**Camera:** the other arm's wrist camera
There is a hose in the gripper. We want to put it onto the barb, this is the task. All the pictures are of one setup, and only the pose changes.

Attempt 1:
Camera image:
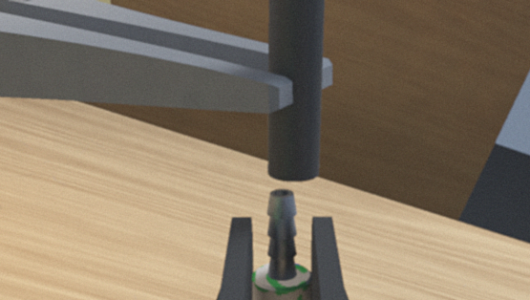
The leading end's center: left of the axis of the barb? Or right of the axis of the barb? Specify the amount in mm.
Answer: Right, 2.4 mm
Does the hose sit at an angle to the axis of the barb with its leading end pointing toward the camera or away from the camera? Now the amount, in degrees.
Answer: Toward, 3°
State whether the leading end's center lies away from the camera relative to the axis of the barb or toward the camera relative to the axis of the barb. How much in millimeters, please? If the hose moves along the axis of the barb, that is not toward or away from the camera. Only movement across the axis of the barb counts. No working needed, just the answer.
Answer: Away, 3.2 mm
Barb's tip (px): (281, 193)
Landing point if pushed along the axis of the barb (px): (293, 187)

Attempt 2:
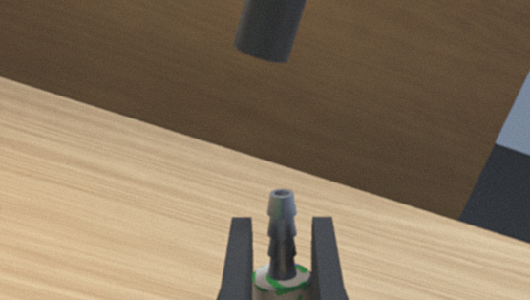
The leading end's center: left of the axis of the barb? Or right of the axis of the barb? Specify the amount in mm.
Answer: Left, 3.9 mm
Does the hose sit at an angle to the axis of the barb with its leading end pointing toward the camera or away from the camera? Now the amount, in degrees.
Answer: 0°
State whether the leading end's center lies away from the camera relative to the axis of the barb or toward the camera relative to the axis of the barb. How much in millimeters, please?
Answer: Toward, 4.0 mm
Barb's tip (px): (281, 193)
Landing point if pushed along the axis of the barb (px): (262, 200)

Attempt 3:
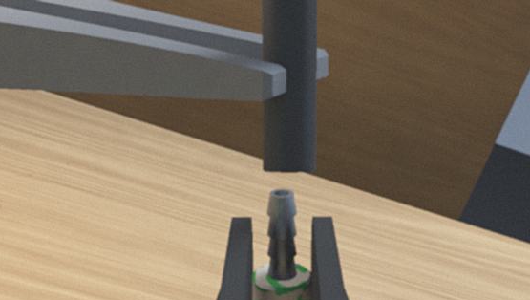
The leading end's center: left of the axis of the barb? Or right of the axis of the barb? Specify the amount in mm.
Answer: Right, 1.6 mm
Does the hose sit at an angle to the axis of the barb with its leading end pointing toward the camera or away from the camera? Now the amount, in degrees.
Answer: Toward, 17°
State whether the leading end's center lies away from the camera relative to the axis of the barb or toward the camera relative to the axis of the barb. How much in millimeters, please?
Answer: Toward, 2.1 mm
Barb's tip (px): (281, 193)
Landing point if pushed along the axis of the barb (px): (289, 196)

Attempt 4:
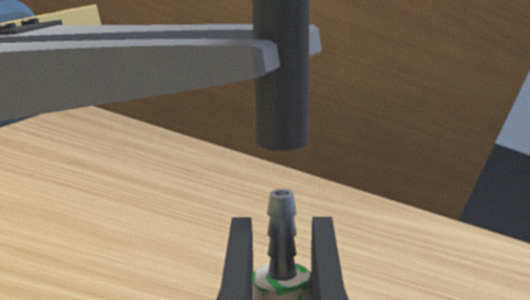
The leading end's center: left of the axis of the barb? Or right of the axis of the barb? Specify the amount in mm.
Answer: Right, 0.1 mm
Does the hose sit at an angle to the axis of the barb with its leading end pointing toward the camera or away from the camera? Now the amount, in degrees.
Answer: 0°
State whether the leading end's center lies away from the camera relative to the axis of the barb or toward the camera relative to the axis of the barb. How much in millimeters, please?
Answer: Toward, 0.1 mm
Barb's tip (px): (281, 193)
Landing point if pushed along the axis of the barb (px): (282, 193)

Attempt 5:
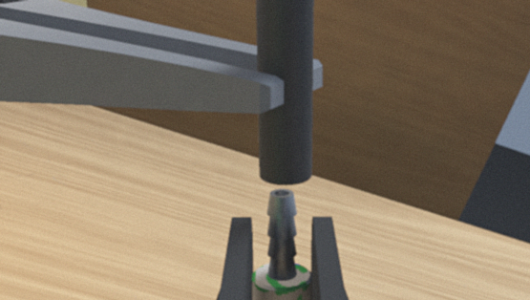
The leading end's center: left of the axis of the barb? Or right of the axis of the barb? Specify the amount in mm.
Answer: Right, 0.8 mm
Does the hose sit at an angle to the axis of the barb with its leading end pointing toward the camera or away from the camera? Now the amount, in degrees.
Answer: 0°
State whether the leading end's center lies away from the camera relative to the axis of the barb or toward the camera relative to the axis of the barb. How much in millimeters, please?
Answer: Toward, 0.8 mm
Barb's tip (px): (281, 193)
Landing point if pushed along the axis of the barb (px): (285, 194)

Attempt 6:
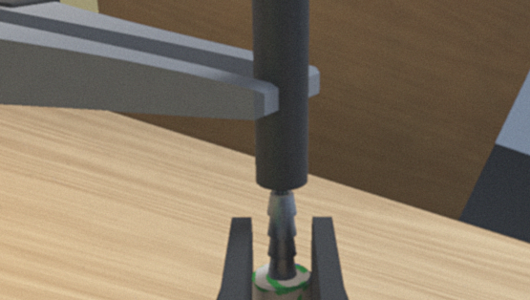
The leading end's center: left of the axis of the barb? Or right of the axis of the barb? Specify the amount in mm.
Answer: 0.0 mm
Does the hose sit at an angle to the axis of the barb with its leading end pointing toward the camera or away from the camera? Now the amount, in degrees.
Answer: 0°
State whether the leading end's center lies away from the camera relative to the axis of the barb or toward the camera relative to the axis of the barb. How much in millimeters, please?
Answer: 0.0 mm
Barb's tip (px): (281, 193)
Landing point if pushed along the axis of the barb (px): (281, 193)

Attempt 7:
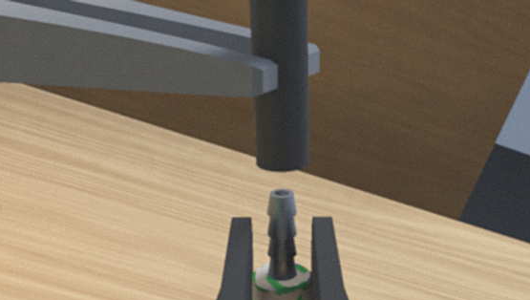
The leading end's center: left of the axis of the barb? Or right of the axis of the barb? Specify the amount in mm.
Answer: Right, 0.2 mm
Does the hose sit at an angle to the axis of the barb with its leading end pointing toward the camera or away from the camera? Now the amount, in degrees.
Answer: Toward, 2°
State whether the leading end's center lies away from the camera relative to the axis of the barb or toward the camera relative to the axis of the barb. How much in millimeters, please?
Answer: Toward, 2.2 mm
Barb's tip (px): (281, 193)
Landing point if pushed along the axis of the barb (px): (282, 196)

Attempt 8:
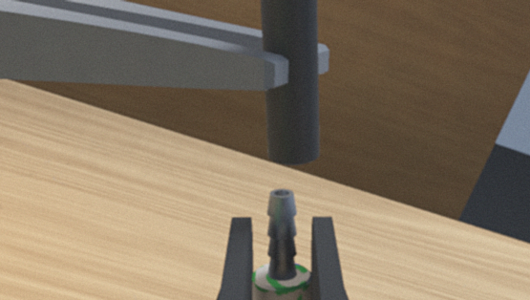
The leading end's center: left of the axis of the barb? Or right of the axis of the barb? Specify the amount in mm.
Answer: Right, 2.5 mm
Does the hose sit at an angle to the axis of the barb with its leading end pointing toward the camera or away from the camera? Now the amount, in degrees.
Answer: Away, 3°
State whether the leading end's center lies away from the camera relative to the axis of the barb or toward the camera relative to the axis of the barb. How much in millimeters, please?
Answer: Away, 3.6 mm
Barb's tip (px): (281, 193)
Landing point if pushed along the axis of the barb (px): (293, 186)
